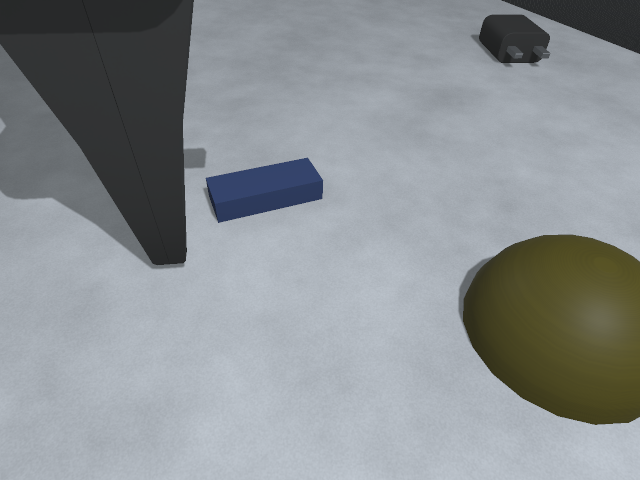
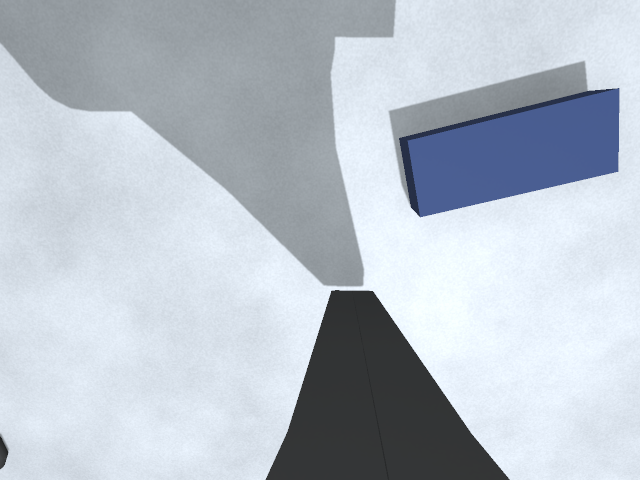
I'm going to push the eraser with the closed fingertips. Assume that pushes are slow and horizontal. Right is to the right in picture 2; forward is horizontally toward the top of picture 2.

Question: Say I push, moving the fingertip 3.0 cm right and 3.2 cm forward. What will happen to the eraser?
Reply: It slides, and turns clockwise by about 10° (seen from above).
